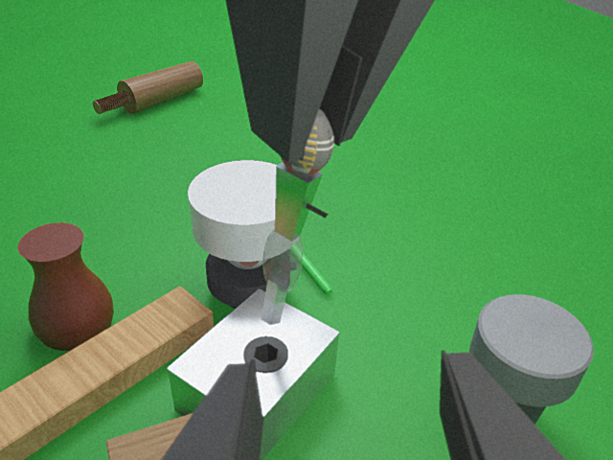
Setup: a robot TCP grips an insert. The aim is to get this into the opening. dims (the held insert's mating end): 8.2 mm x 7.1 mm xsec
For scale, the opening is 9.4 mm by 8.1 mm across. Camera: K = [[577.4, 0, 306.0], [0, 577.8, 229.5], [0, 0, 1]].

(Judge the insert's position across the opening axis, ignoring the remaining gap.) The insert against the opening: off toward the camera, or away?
away
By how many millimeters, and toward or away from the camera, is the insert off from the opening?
6.9 mm away from the camera.
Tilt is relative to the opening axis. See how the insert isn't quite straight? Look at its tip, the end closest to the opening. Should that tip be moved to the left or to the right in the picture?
Right
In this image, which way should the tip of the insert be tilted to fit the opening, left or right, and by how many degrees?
Right, 7 degrees
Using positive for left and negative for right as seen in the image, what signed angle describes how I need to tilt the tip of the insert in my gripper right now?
-7°
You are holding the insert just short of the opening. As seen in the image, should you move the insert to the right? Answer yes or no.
No
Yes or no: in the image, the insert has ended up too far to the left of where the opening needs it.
No
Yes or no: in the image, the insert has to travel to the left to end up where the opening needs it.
Yes
